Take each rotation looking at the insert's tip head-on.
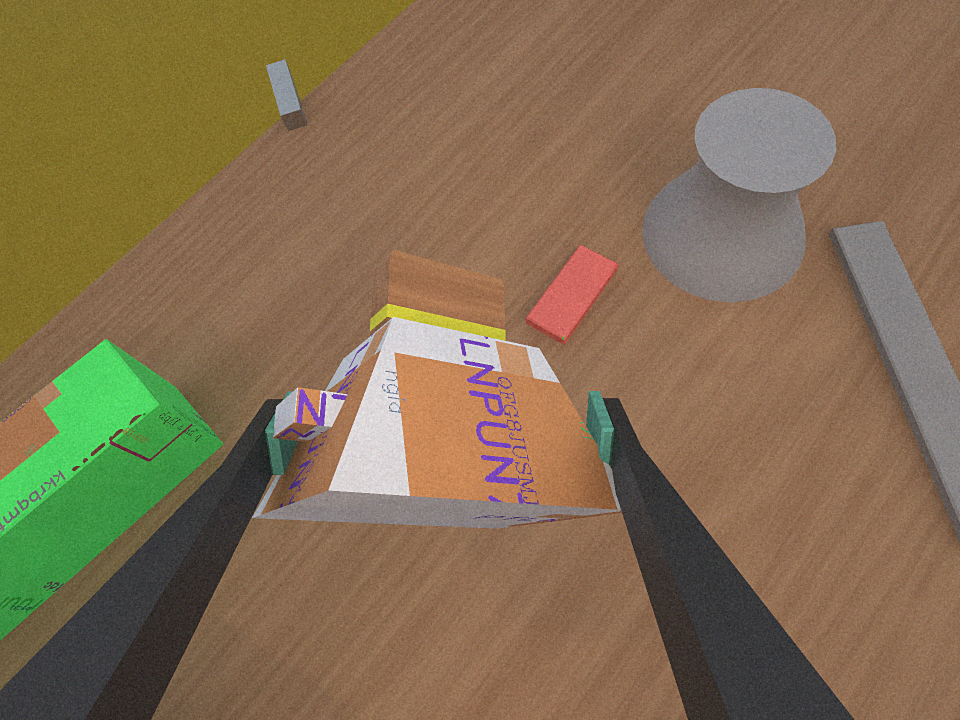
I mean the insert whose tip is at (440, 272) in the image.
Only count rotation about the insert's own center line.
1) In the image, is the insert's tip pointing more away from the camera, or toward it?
Away

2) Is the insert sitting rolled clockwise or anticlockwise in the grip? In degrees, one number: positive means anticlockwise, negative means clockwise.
31
